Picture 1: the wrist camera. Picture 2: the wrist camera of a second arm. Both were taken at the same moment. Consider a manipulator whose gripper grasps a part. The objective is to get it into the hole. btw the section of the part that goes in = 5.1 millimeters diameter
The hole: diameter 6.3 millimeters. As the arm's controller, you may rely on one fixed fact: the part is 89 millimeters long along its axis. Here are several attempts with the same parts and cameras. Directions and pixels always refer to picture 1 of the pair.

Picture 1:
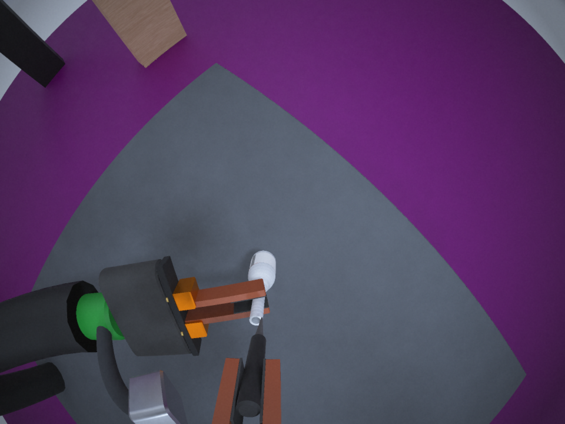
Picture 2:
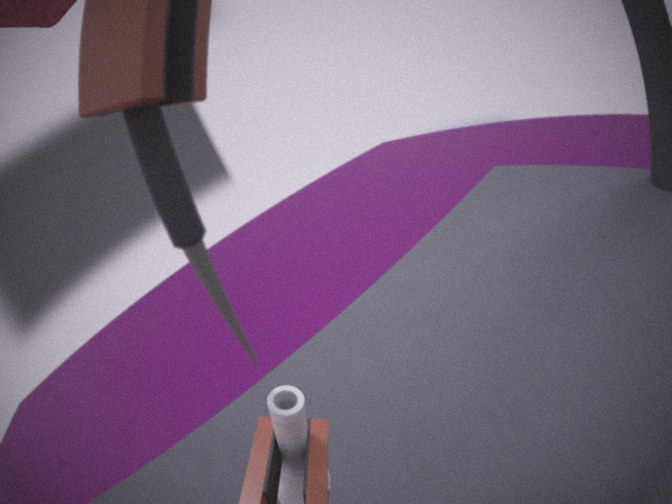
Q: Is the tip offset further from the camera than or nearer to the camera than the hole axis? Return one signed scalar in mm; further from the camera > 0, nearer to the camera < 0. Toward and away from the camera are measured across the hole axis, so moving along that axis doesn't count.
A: -8.8
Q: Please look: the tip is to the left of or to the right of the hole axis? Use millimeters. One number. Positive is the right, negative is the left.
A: 3.7
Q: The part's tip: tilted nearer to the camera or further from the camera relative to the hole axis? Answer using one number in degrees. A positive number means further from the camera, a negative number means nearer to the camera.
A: 19
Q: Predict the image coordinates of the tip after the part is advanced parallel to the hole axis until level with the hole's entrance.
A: (262, 311)

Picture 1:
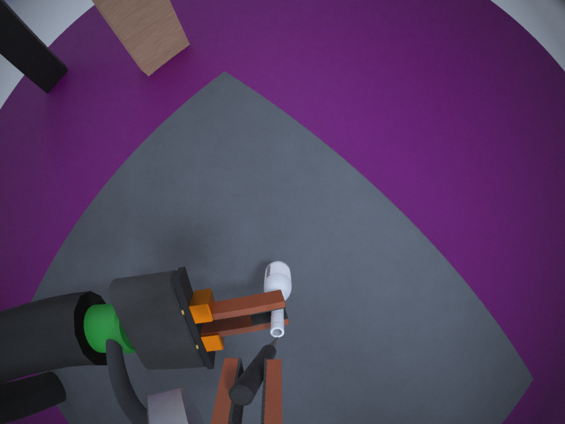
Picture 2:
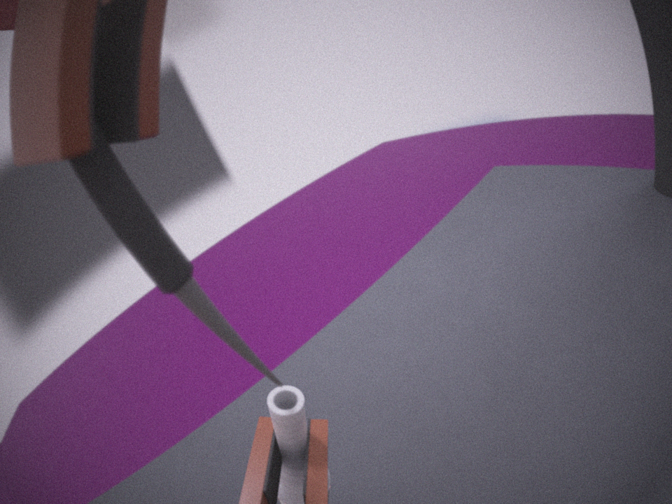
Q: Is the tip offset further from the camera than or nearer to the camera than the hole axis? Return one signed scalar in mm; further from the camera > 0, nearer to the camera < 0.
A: -0.5
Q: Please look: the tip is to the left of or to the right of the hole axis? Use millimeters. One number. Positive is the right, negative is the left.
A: 0.1
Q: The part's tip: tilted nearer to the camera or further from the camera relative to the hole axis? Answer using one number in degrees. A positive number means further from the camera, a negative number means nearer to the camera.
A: 29
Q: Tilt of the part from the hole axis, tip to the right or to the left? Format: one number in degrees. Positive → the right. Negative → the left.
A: 7
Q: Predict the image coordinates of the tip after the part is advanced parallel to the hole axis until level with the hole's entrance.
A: (277, 331)

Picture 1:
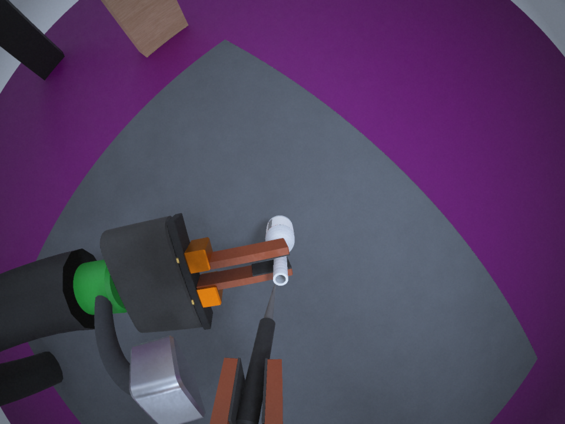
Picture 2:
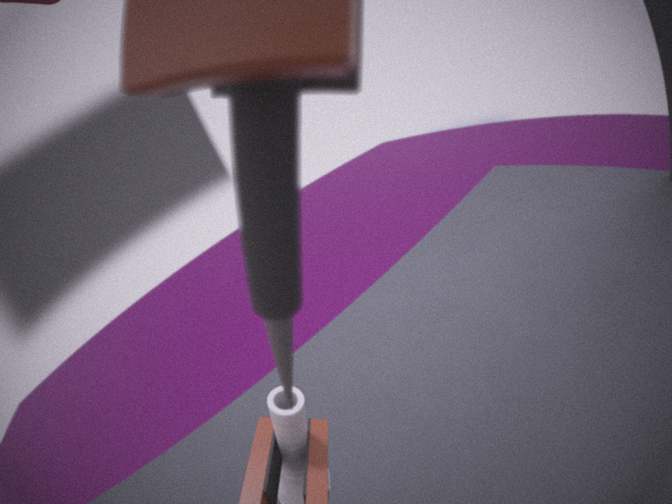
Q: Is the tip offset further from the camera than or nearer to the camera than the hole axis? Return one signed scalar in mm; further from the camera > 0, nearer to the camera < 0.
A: 2.4
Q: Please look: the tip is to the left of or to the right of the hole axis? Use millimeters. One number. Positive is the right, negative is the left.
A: -3.3
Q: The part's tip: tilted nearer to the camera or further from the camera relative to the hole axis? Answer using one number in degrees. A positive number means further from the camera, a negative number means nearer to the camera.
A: -2
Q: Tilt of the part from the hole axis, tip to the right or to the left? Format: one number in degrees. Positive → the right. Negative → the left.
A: 6
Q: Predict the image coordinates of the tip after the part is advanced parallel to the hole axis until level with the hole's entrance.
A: (275, 282)
